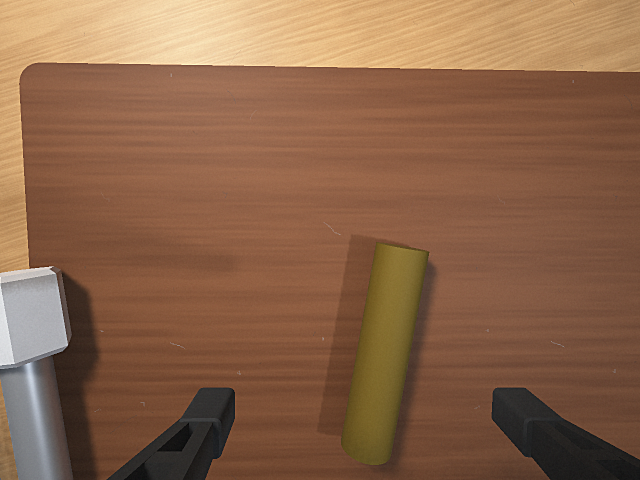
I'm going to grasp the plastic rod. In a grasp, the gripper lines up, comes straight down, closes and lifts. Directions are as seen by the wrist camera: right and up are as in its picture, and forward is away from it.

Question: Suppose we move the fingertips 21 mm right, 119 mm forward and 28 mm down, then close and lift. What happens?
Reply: It's held firmly, and lifts cleanly.

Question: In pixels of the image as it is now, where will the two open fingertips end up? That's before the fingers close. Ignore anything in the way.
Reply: [317, 357] and [430, 357]

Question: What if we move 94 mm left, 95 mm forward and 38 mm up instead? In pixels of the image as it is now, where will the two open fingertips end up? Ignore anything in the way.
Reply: [101, 251] and [231, 252]

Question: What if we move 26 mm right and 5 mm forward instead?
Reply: [331, 396] and [573, 395]
